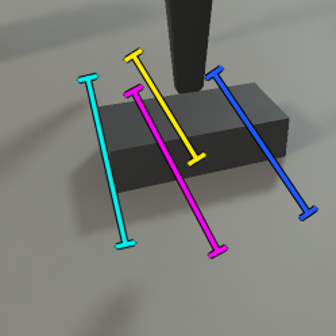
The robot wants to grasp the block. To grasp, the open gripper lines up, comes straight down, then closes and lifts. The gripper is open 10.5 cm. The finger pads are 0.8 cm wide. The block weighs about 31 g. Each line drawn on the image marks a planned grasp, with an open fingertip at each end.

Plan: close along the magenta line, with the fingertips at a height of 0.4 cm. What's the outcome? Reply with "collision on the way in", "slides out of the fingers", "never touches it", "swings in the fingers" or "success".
success
